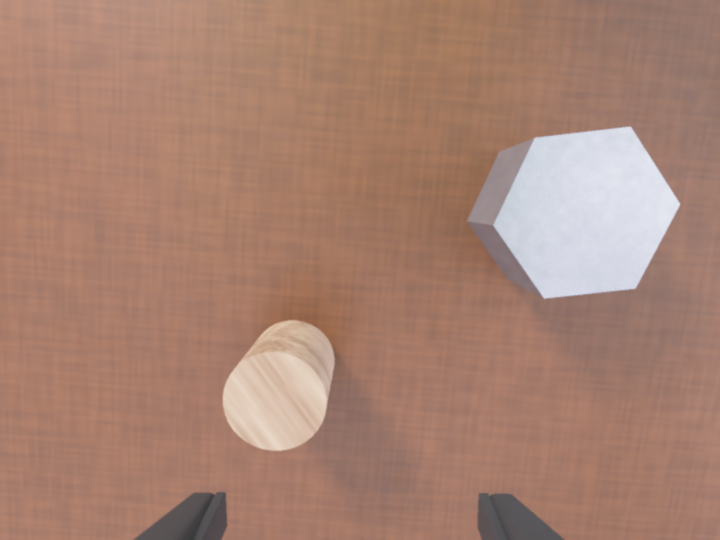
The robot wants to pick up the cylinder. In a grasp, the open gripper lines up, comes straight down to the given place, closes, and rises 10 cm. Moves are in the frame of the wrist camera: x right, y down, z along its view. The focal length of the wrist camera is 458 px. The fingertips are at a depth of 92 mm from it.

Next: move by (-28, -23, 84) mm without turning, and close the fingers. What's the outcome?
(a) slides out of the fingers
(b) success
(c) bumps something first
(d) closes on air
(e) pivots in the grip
a

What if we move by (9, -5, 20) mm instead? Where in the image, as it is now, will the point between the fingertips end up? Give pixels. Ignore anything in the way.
(388, 444)
